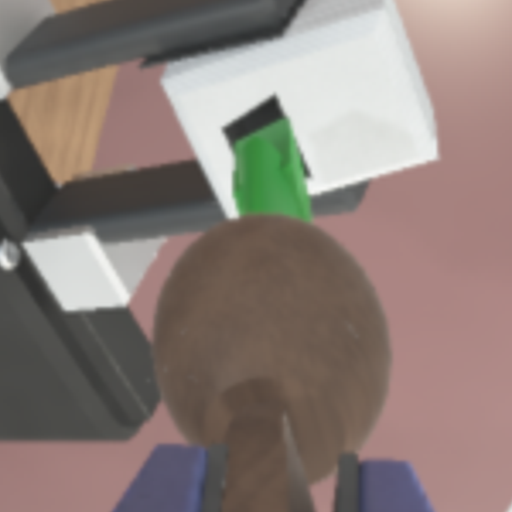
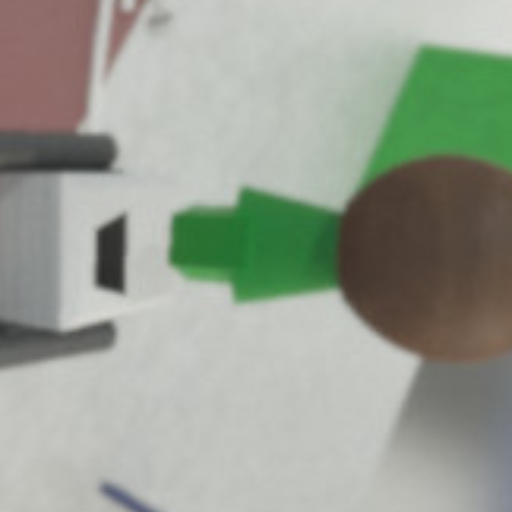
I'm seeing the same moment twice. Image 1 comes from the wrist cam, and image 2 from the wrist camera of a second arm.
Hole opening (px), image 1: [264, 146]
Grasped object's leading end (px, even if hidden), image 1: [271, 162]
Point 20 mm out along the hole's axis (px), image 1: [249, 226]
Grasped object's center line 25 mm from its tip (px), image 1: [271, 271]
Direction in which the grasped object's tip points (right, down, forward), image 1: [-0.09, -0.54, 0.84]
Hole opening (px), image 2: [111, 256]
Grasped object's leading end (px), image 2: [178, 240]
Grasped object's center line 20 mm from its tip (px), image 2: [303, 248]
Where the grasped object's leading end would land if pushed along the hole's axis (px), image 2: [122, 236]
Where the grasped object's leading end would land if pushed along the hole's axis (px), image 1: [278, 122]
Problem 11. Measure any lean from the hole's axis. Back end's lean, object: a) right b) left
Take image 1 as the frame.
a
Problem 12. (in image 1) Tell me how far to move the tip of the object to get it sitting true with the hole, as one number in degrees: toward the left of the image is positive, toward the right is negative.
-5°
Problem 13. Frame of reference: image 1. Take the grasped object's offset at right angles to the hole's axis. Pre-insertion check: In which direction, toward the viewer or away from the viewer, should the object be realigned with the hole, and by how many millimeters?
Away from the viewer, 4 mm
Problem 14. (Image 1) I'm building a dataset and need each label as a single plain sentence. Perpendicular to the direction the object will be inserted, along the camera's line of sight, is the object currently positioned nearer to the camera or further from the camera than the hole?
It is positioned nearer to the camera.
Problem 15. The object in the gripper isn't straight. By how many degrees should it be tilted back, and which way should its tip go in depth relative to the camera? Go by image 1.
3°, tip toward the camera
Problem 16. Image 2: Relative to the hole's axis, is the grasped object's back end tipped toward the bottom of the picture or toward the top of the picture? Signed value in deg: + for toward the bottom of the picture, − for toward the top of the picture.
-1
